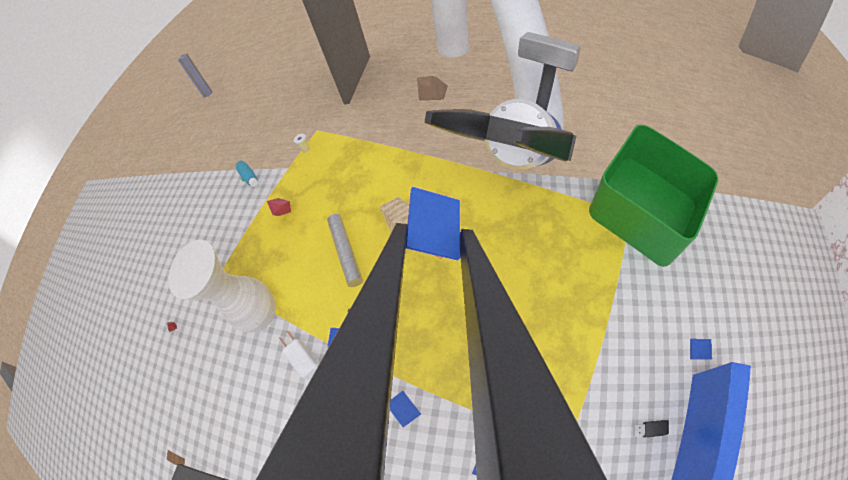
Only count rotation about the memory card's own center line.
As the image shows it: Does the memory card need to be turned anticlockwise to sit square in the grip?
Yes

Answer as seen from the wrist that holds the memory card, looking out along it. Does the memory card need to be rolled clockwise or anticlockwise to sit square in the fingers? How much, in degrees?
17° anticlockwise

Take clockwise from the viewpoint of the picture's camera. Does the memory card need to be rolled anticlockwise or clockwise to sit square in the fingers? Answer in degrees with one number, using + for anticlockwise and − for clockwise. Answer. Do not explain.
17
